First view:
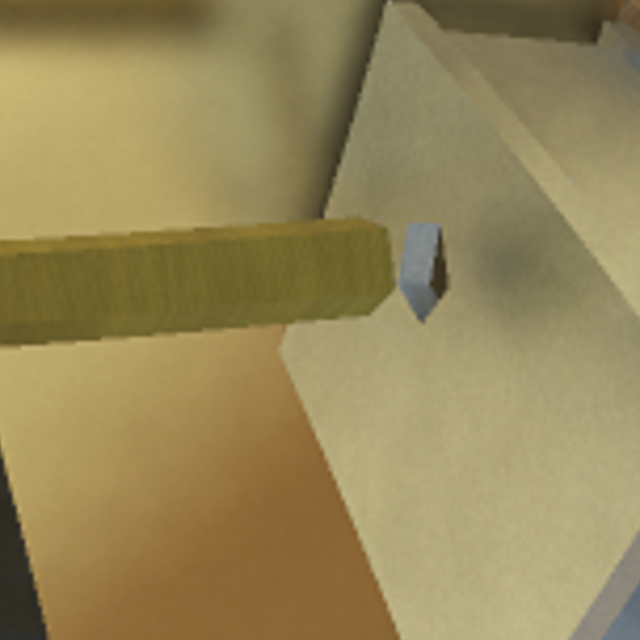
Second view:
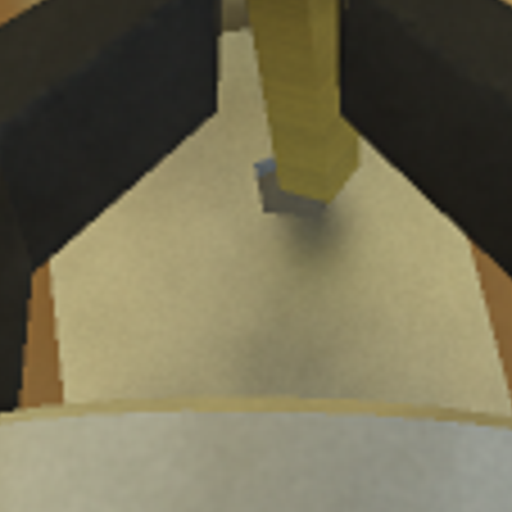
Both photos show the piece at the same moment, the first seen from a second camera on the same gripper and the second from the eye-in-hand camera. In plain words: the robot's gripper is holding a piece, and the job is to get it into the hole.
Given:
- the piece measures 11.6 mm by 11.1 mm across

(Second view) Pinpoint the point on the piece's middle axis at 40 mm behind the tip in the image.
x=299, y=23

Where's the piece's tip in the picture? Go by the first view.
x=375, y=264

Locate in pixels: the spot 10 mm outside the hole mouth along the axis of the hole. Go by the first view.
x=351, y=267

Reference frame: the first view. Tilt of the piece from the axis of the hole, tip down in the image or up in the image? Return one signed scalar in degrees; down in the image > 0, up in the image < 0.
-5

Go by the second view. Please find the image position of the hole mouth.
x=296, y=182

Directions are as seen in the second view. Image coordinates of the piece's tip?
x=316, y=167

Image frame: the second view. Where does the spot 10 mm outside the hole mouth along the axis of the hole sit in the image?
x=296, y=149

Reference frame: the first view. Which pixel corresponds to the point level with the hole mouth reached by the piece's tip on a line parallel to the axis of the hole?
x=436, y=264

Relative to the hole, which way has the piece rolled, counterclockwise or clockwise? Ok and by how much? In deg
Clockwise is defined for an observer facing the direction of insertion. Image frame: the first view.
clockwise, 11°

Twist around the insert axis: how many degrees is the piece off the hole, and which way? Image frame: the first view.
11°, clockwise

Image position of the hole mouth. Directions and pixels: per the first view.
x=423, y=268

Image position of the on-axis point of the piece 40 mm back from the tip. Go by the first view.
x=45, y=289

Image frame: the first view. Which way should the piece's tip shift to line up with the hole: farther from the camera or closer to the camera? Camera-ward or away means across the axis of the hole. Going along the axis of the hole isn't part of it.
farther

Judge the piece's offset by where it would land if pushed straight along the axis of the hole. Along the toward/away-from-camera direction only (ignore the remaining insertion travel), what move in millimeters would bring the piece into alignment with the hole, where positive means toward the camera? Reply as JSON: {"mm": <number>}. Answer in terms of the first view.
{"mm": -3}

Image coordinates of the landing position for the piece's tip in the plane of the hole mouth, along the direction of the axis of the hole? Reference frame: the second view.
x=315, y=194

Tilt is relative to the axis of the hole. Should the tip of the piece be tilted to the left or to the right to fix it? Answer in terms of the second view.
The tip should be tilted to the left.

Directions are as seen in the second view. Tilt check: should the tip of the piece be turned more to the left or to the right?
left

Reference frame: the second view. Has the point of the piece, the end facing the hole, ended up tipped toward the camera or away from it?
Away from it

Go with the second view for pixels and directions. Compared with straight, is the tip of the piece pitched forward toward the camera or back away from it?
The tip is pitched back away from the camera.
